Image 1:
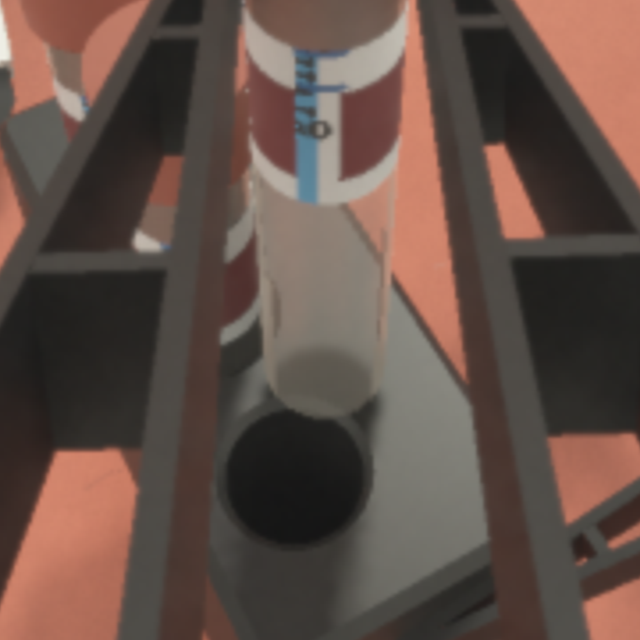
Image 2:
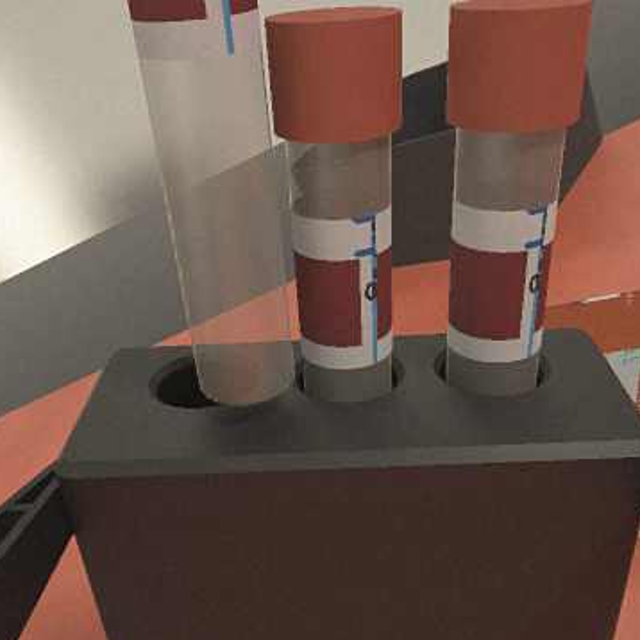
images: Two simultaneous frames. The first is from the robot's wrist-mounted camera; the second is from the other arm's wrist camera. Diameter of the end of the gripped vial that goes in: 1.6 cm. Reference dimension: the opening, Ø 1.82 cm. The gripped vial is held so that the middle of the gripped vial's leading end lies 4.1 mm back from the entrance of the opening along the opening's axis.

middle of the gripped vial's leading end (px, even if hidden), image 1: [324, 364]
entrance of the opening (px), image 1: [294, 470]
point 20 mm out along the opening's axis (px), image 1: [287, 399]
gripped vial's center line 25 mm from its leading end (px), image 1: [324, 265]
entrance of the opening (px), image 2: [205, 378]
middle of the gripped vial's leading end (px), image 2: [248, 383]
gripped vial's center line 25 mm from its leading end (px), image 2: [227, 239]
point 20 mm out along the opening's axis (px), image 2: [189, 274]
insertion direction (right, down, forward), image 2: [0.06, 0.83, 0.55]
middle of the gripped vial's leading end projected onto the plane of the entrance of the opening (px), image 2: [250, 404]
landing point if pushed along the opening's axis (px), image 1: [325, 379]

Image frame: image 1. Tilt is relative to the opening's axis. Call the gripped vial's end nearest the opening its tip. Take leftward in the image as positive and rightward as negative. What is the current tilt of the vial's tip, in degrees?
2°

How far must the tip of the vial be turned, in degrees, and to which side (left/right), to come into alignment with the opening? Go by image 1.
2 degrees, right

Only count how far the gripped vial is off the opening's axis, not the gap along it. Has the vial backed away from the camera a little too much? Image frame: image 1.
Yes

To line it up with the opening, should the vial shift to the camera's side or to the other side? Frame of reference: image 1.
the camera's side

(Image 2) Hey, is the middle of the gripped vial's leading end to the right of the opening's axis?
yes
